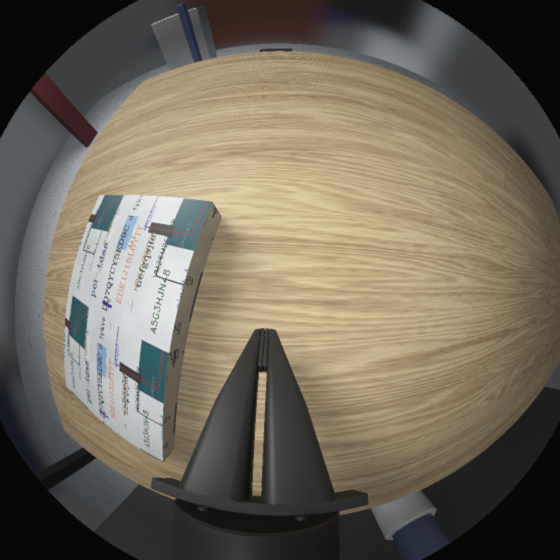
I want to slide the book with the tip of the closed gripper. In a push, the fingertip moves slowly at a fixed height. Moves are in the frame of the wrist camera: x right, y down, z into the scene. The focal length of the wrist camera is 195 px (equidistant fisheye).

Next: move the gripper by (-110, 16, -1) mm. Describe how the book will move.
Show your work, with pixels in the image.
The push goes from (265, 332) to (128, 341).
In the image, it goes mostly left.
The center of mass is at (112, 320).
The push's line passes below the center of mass.
Pushing left, below the center of mass, turns it clockwise.
Answer: It slides, and turns clockwise by about 15° (seen from above).

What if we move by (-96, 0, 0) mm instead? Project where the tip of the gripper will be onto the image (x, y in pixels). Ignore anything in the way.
(139, 322)

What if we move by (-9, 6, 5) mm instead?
(252, 337)

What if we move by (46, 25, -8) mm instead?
(339, 371)

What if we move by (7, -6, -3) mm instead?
(276, 324)
